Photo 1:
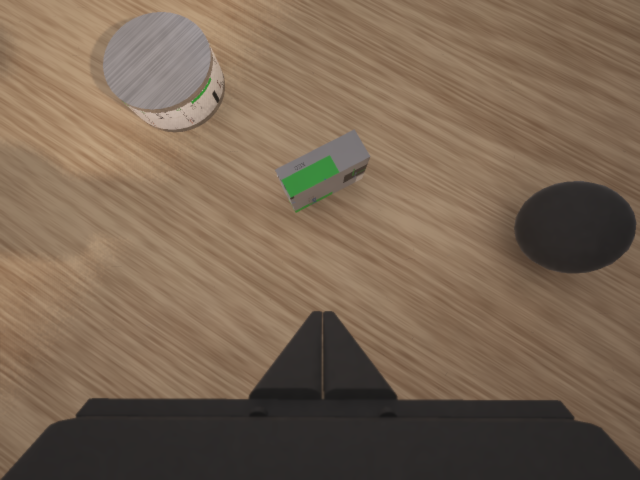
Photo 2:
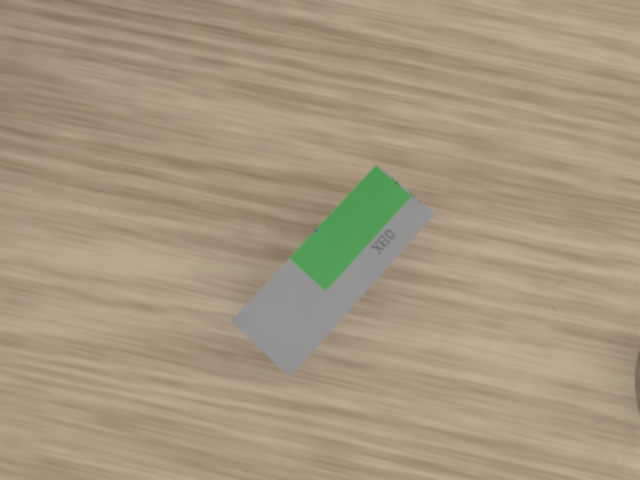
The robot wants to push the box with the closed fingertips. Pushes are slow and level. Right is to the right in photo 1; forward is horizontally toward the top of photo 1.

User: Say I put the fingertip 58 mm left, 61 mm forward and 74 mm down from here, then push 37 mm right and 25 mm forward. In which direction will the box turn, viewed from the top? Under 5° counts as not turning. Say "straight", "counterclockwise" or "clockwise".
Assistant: straight
